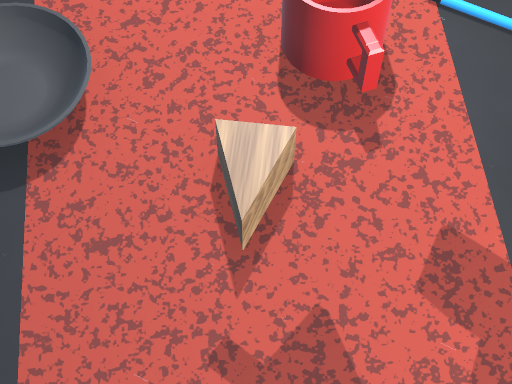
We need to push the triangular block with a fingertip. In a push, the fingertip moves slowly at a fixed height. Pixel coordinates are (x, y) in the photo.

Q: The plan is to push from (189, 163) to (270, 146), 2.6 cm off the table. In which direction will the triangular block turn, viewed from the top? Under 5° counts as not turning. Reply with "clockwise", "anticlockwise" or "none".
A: clockwise
